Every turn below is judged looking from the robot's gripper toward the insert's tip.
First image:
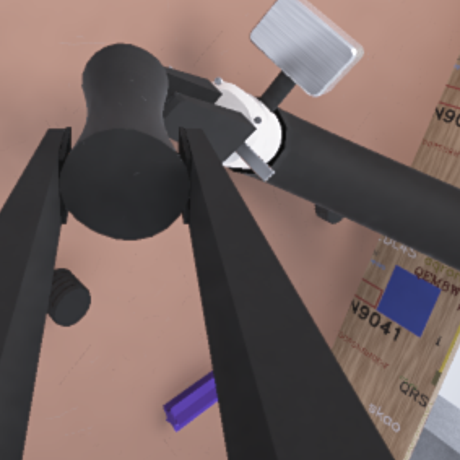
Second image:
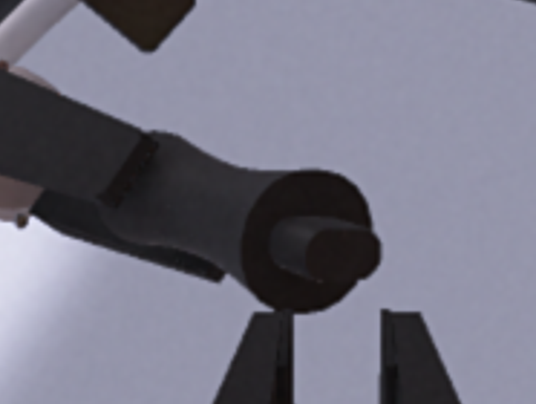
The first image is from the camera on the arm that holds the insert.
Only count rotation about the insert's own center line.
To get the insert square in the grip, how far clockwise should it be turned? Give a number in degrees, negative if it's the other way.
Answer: -30

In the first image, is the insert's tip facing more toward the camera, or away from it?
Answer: Away
